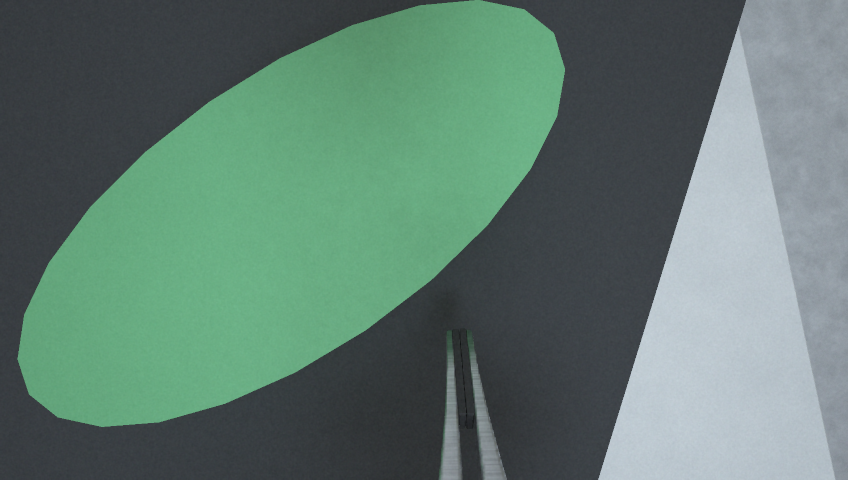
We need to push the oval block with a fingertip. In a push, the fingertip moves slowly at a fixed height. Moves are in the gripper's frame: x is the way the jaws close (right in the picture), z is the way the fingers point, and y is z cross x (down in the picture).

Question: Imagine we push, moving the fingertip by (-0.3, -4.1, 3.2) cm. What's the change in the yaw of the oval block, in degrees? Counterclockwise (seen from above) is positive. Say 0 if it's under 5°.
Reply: 14
